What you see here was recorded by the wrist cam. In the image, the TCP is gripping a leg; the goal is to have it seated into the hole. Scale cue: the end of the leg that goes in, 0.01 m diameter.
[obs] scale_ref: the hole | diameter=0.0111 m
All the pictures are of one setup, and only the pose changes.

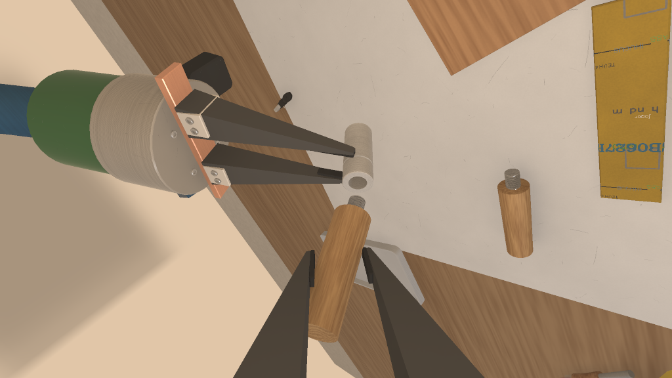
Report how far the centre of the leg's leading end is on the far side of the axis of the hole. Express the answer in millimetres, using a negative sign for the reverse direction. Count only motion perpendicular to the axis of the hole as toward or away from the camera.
1.6
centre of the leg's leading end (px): [357, 200]
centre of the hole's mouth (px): [357, 183]
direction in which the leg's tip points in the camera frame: [0.27, -0.72, 0.64]

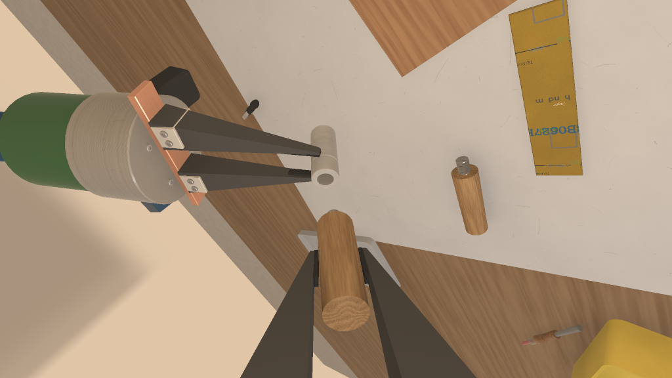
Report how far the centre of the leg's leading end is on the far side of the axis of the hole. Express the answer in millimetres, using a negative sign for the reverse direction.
1.0
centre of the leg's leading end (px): [333, 216]
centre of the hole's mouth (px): [325, 179]
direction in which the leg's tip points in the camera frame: [-0.07, -0.43, 0.90]

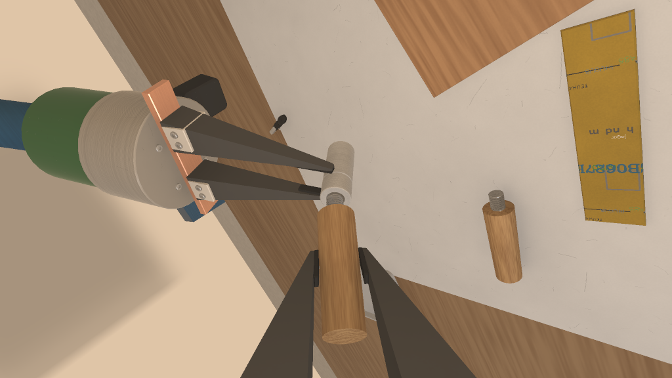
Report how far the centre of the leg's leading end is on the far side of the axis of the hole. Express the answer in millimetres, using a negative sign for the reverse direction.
-3.9
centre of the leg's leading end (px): [334, 199]
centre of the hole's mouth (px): [335, 198]
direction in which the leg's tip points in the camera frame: [-0.06, -0.74, 0.67]

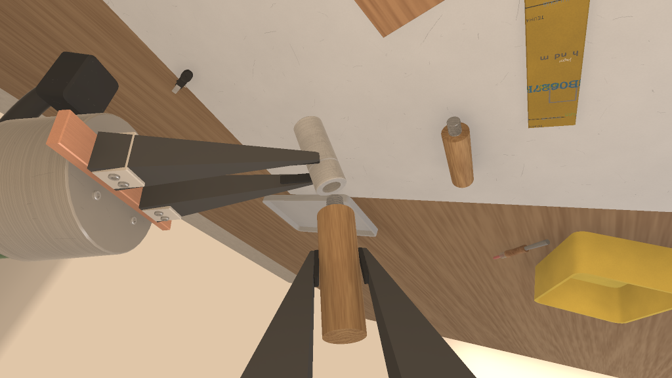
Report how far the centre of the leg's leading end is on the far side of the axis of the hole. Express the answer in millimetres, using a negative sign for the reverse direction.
3.9
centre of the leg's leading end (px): [334, 199]
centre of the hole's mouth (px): [331, 187]
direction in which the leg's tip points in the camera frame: [-0.06, -0.74, 0.67]

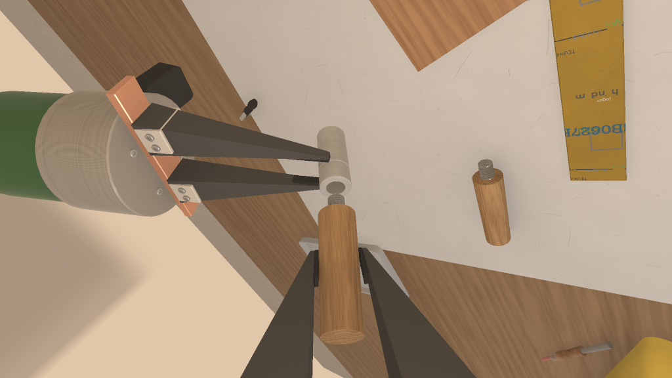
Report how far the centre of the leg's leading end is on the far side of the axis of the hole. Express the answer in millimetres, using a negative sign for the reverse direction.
4.1
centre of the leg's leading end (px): [336, 198]
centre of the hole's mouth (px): [335, 188]
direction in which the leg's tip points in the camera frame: [-0.04, -0.75, 0.66]

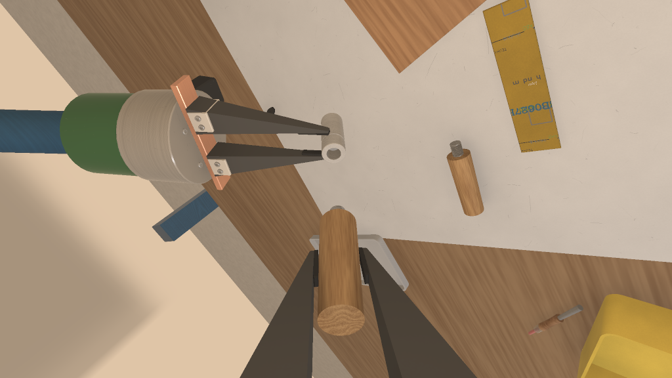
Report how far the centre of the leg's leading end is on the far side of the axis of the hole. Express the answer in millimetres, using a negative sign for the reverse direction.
-7.3
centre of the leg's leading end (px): [337, 211]
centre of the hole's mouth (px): [333, 153]
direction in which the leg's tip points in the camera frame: [-0.01, -0.51, 0.86]

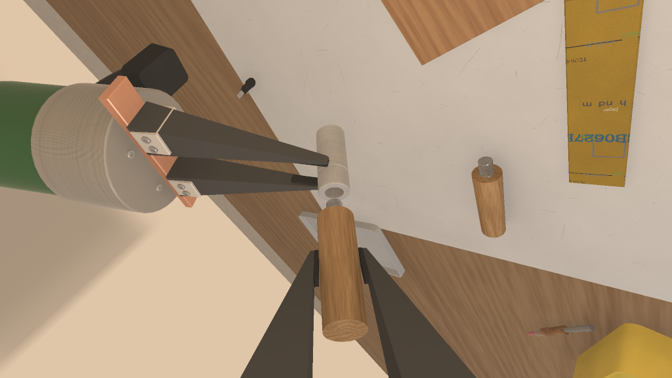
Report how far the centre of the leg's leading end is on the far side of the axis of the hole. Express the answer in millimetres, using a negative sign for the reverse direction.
5.6
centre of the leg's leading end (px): [334, 204]
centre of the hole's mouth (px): [334, 192]
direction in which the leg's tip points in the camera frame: [-0.06, -0.65, 0.76]

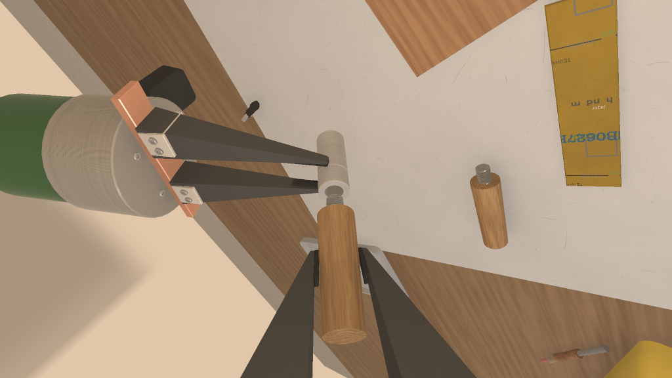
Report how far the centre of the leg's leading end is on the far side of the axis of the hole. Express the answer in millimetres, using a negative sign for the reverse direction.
0.0
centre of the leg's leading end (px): [334, 199]
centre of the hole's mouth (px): [334, 191]
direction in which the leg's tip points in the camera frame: [-0.06, -0.74, 0.67]
